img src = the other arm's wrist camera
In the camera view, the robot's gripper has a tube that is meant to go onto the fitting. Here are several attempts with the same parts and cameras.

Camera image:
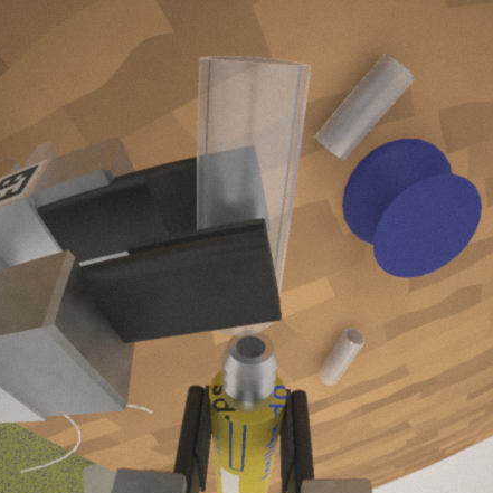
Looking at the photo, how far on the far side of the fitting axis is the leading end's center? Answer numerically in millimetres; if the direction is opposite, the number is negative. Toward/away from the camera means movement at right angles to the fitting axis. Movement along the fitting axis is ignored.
1.1
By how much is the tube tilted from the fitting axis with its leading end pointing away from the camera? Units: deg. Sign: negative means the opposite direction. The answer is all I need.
-2.5
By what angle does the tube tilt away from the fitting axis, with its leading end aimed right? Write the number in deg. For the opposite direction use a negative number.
-1.4
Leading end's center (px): (237, 309)
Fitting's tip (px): (250, 346)

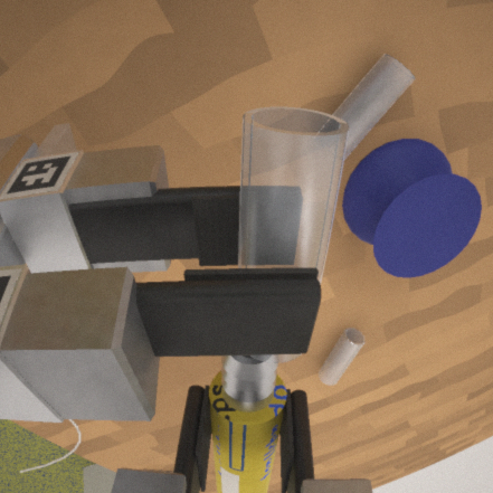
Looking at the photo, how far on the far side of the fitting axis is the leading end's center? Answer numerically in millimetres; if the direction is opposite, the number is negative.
3.1
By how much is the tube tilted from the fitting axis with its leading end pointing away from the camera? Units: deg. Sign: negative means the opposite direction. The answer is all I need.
1.2
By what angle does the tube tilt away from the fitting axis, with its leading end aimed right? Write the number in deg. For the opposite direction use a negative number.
0.1
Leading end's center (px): (273, 335)
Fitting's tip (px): (250, 346)

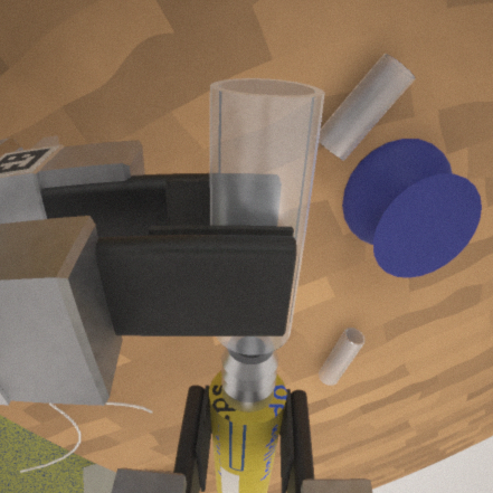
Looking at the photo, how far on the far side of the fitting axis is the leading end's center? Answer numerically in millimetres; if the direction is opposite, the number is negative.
0.0
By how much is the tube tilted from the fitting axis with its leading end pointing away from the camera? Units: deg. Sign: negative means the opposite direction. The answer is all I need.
0.0
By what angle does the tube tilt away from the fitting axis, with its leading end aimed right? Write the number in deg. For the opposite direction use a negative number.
0.0
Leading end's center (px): (251, 326)
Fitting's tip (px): (250, 346)
